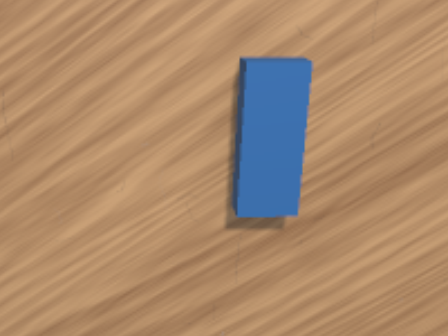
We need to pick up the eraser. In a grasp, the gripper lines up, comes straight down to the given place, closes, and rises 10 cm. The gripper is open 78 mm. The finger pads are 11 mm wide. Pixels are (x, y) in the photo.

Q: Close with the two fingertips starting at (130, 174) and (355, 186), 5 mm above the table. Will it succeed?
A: Yes.
